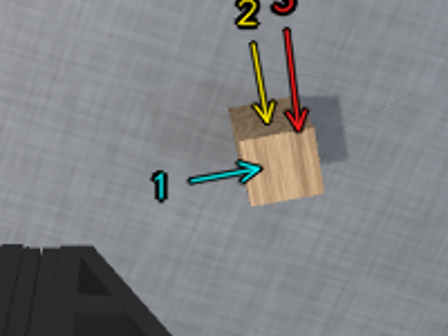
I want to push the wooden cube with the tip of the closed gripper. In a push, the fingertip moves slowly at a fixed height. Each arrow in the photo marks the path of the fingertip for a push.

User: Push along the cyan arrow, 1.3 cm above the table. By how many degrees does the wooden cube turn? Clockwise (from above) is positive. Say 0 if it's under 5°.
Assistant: -35
